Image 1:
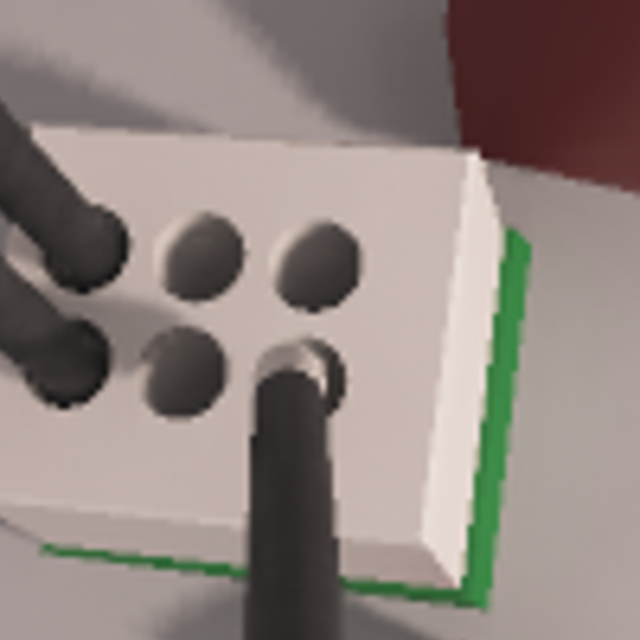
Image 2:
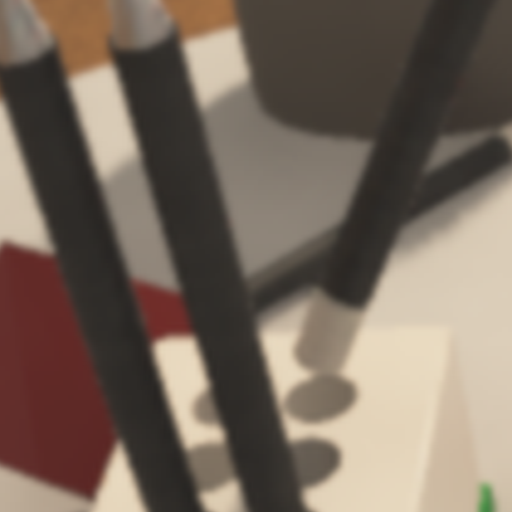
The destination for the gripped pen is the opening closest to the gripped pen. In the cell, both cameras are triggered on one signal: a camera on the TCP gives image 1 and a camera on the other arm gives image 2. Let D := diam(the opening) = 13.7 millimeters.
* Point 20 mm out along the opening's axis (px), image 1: [271, 347]
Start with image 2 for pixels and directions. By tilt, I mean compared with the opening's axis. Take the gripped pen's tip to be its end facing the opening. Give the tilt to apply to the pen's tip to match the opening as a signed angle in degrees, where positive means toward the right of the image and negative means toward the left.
+31°
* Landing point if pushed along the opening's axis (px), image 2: [324, 398]
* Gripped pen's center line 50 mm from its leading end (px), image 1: [291, 489]
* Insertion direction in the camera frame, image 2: [0.15, 0.67, 0.73]
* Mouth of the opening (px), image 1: [299, 383]
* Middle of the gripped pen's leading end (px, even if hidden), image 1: [289, 375]
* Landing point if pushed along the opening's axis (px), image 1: [299, 388]
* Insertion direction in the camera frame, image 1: [0.20, 0.21, 0.96]
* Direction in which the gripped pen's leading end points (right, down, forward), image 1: [0.01, -0.30, 0.96]
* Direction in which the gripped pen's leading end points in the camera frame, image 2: [-0.36, 0.75, 0.56]
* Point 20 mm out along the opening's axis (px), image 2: [298, 308]
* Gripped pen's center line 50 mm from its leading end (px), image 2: [418, 110]
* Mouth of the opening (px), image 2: [320, 398]
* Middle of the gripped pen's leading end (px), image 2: [316, 364]
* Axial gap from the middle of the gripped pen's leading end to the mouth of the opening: 0.0077 m
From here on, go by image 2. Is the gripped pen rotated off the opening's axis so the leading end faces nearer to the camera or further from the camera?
Nearer
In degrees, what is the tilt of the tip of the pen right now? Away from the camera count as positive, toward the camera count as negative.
-5°
